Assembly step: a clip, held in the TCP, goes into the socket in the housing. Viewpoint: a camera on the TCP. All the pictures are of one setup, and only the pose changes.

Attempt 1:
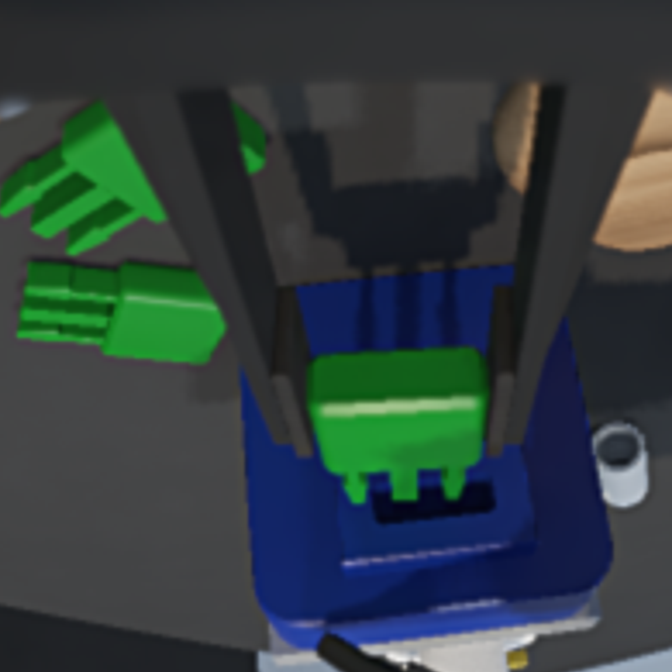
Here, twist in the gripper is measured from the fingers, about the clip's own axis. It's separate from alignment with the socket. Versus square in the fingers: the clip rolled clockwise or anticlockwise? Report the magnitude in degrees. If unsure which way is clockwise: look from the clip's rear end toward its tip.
3° anticlockwise

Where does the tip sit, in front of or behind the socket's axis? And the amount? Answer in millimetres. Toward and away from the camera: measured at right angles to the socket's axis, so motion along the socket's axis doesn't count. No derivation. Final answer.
1 mm behind

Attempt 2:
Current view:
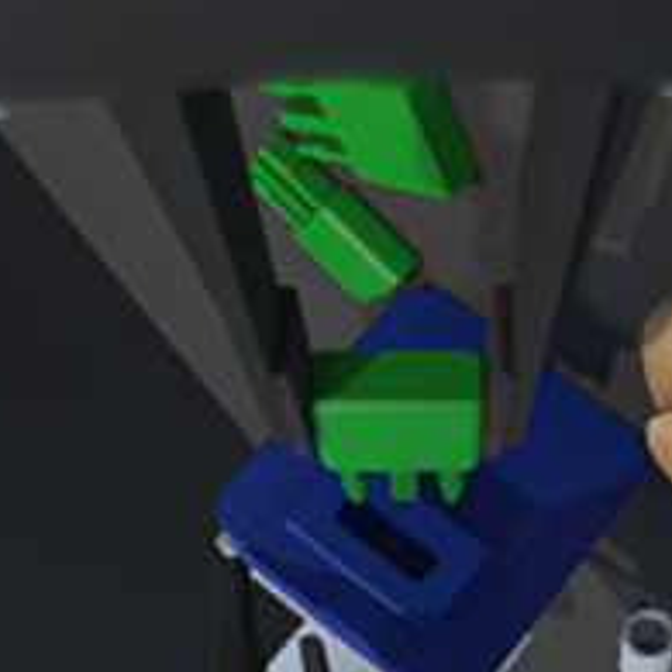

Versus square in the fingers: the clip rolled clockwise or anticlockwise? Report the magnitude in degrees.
0°

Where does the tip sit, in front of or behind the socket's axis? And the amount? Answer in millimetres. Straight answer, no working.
4 mm behind

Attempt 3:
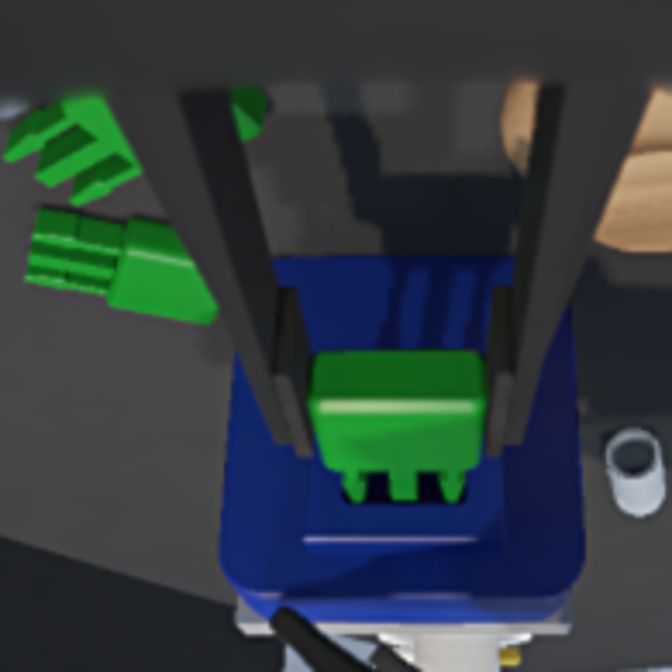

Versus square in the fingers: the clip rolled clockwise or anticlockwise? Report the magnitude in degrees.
0°

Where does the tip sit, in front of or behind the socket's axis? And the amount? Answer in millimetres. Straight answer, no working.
0 mm

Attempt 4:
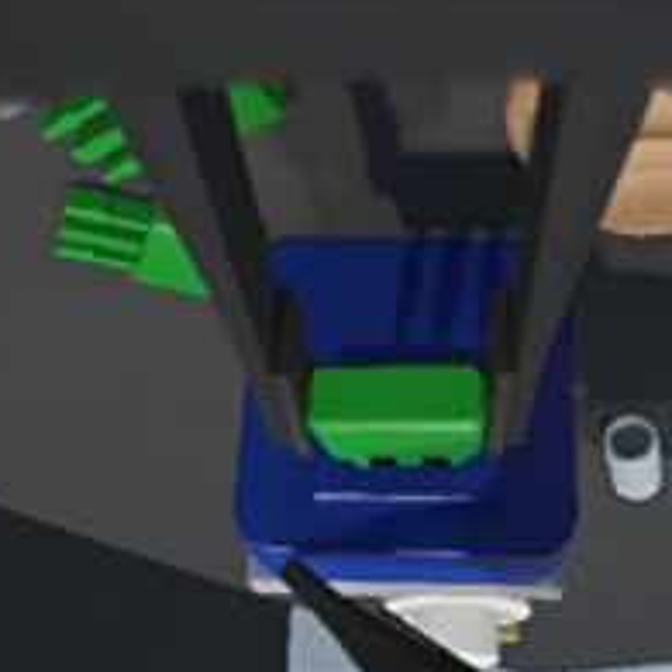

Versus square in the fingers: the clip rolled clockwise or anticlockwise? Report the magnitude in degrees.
0°

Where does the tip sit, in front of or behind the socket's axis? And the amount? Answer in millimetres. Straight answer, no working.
4 mm in front

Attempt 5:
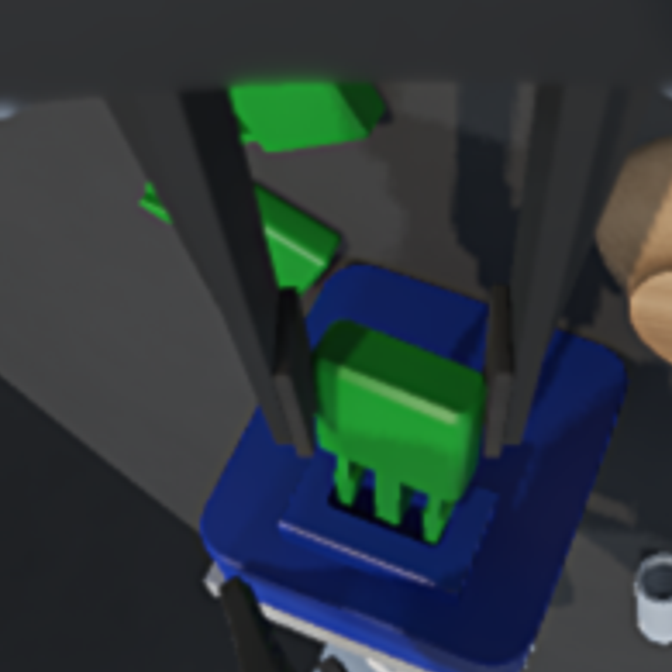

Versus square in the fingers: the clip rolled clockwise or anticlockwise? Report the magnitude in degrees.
25° clockwise

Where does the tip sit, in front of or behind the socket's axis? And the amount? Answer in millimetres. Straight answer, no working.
2 mm in front
